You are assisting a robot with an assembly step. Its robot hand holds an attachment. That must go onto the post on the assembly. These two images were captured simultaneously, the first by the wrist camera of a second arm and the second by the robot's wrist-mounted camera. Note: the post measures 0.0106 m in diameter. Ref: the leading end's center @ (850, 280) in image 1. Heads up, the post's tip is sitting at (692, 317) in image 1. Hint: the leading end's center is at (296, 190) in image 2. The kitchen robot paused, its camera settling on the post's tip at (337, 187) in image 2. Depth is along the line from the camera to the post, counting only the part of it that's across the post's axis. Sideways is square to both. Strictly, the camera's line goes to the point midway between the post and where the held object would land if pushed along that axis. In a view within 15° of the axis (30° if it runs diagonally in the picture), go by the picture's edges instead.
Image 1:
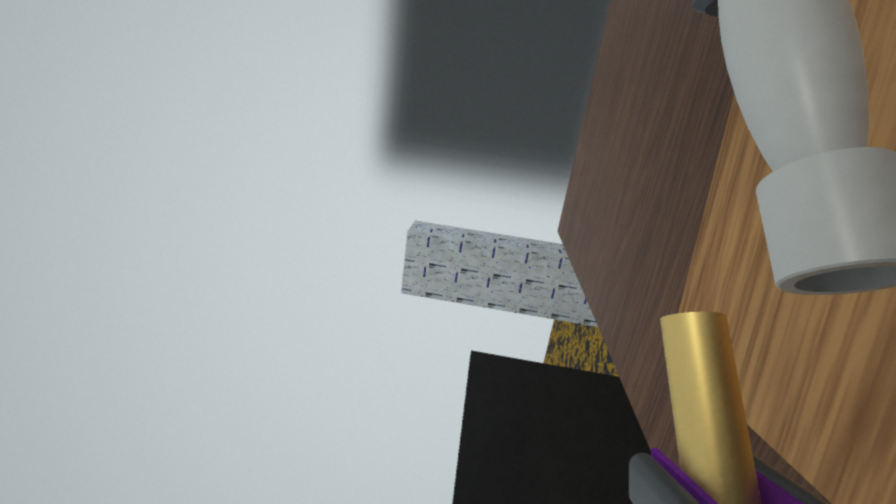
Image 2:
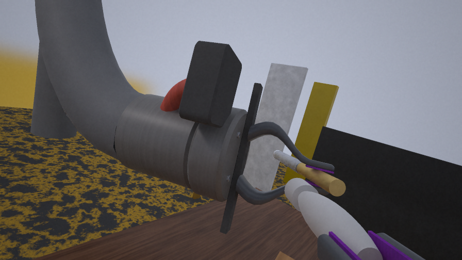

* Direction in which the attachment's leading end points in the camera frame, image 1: [-0.06, 0.94, -0.34]
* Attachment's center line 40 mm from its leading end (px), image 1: (784, 40)
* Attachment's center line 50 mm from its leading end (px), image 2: (338, 231)
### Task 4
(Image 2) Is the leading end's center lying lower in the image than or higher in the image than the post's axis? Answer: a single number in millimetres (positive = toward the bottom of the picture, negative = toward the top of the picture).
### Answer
+1.0
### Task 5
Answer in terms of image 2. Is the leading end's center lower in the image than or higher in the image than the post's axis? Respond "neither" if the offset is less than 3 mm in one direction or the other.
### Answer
neither
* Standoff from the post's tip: 0.4 mm
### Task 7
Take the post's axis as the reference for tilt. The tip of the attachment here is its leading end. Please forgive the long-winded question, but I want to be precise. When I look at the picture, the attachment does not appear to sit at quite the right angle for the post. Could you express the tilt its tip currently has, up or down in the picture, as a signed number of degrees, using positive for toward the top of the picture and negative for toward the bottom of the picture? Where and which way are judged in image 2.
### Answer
+1.6°
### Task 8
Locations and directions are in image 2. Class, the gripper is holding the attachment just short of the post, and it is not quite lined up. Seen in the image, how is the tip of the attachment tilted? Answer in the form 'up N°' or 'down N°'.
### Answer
up 1.6°
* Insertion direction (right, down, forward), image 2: [-0.03, -0.02, 1.00]
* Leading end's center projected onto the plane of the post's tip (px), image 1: (851, 283)
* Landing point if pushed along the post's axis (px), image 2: (296, 189)
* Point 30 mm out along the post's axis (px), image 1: (669, 172)
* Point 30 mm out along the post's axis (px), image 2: (369, 205)
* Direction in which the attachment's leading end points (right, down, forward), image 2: [-0.03, -0.05, 1.00]
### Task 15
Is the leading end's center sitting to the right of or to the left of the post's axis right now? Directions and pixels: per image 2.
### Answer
Left
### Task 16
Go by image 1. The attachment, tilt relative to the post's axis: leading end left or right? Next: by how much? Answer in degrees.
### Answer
Left, 0.9°
